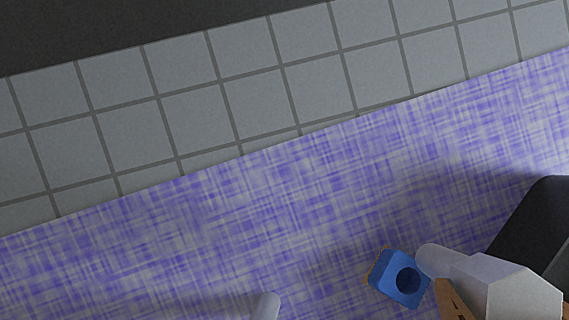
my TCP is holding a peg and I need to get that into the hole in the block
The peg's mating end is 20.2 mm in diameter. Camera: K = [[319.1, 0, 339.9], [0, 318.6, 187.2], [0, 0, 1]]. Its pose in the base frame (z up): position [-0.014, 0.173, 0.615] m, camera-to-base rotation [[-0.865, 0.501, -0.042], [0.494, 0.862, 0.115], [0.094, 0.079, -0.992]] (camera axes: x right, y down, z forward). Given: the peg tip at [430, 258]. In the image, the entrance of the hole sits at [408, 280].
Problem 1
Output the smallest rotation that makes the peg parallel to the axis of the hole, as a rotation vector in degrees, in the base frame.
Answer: [-4, -12, -2]

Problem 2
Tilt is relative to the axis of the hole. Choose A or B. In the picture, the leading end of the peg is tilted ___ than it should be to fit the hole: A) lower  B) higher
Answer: B

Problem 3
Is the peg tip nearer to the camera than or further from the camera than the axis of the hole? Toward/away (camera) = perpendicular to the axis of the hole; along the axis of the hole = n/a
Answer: Nearer

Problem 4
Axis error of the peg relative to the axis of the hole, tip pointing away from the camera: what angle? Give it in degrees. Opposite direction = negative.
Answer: 11

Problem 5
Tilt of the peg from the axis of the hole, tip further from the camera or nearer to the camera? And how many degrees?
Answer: 11° further

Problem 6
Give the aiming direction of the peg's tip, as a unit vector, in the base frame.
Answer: [-0.01, 0.18, -0.98]
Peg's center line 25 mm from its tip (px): [442, 265]
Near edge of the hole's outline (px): [396, 277]
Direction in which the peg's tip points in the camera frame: [0.01, 0.07, 1.00]
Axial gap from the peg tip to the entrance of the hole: 0.0402 m
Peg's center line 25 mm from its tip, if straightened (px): [452, 263]
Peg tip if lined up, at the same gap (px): [434, 291]
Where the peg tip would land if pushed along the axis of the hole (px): [405, 253]
